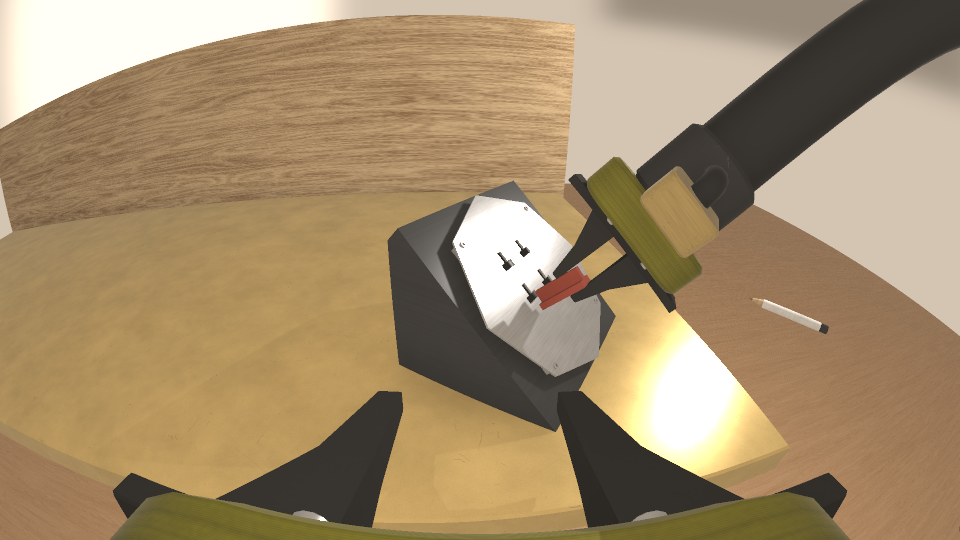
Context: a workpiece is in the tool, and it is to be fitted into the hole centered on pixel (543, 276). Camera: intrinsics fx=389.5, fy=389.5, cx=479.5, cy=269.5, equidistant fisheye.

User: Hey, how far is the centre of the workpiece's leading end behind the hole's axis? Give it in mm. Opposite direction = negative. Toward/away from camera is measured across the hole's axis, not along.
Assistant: -31.7
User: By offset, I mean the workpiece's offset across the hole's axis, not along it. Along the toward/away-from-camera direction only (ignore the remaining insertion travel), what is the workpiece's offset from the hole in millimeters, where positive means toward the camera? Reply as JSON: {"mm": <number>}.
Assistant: {"mm": 31.7}
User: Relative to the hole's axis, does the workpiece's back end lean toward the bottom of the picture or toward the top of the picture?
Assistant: Down
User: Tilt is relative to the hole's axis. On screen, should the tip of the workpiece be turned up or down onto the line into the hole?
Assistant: down
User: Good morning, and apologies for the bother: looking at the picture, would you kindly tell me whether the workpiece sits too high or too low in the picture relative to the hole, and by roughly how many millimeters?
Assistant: Too low, by 12.7 mm
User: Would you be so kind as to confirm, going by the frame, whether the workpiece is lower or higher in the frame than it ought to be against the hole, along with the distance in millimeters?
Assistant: Lower, 12.7 mm
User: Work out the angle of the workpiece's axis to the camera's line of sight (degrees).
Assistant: 57°
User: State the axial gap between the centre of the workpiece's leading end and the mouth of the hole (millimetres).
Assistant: 7.4 mm
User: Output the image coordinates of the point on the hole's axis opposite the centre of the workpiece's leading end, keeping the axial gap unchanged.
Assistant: (550, 272)
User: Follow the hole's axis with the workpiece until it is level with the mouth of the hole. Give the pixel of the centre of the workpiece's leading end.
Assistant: (534, 303)
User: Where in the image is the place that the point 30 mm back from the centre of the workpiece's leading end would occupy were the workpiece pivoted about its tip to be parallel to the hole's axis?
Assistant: (571, 278)
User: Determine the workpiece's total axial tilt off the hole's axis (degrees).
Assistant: 3°
